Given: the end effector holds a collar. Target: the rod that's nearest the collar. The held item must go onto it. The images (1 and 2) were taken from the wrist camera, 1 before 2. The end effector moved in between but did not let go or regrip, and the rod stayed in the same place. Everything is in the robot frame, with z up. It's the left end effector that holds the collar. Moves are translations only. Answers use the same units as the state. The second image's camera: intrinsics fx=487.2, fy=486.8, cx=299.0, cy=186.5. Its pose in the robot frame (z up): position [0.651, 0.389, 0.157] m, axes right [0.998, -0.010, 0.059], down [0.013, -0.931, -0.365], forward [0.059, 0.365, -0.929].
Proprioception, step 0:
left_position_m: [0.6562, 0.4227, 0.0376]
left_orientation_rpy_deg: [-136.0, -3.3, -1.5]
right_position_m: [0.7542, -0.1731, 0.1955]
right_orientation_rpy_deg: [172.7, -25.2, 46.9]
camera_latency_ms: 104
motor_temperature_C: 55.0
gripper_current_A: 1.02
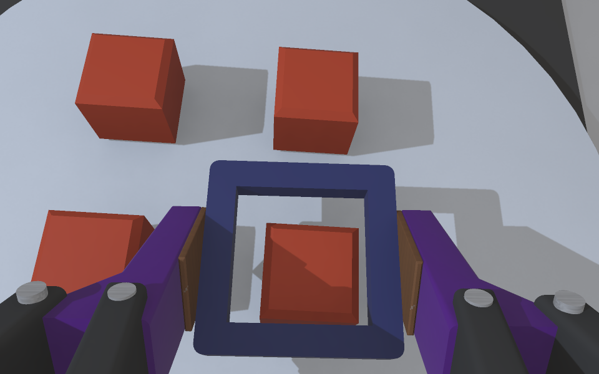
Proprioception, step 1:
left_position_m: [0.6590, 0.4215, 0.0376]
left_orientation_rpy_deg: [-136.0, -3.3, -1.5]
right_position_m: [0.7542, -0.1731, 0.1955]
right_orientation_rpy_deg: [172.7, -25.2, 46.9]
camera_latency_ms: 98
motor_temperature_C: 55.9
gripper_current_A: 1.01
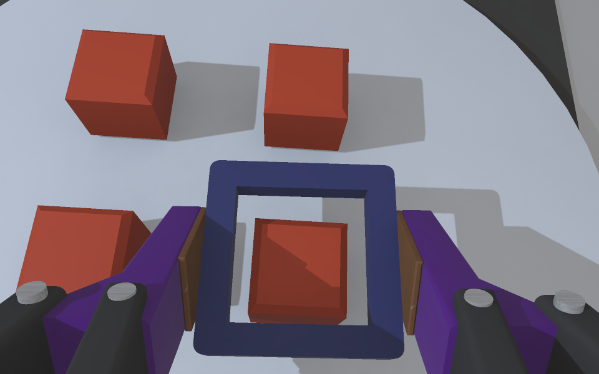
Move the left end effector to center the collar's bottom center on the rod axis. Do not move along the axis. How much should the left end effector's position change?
[0.0000, -0.0013, 0.0000]
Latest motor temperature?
55.9 C
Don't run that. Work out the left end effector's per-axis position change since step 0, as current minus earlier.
[0.0028, -0.0012, 0.0000]
